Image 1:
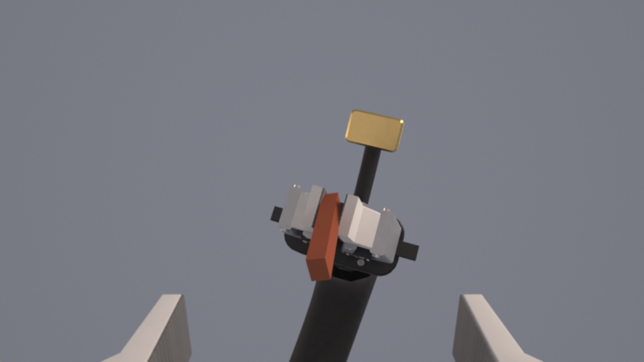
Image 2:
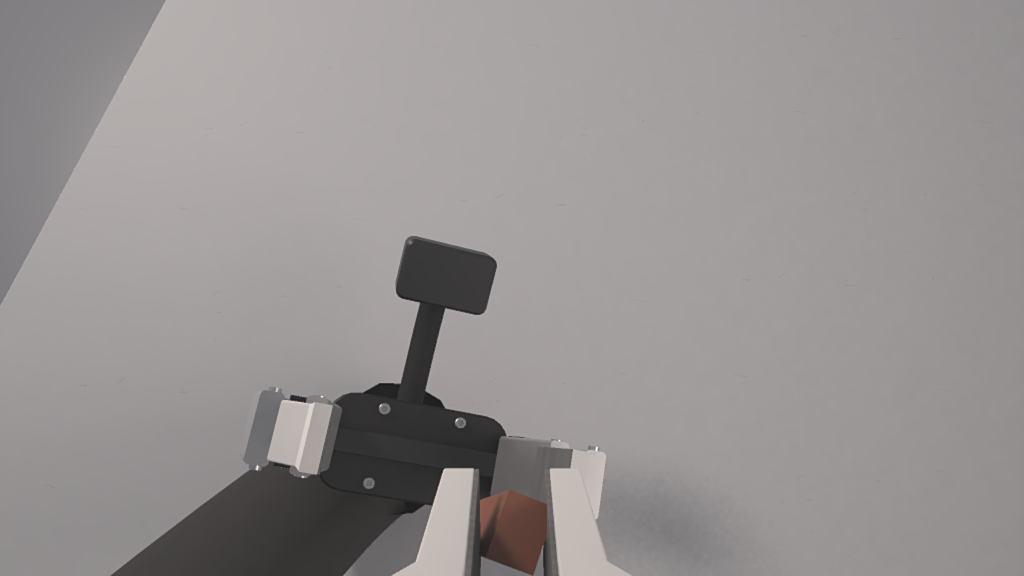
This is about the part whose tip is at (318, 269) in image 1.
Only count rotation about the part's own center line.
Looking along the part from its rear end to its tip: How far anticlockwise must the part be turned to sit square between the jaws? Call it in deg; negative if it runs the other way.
+20
